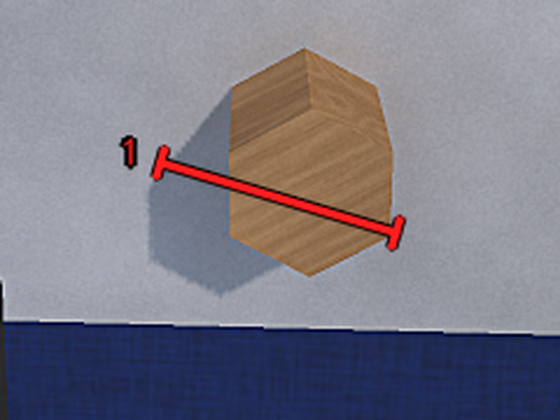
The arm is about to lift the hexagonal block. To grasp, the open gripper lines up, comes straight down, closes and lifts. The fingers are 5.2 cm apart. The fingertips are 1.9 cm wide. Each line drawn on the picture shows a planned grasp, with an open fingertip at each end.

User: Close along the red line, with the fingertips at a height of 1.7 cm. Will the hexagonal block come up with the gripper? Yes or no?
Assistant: Yes
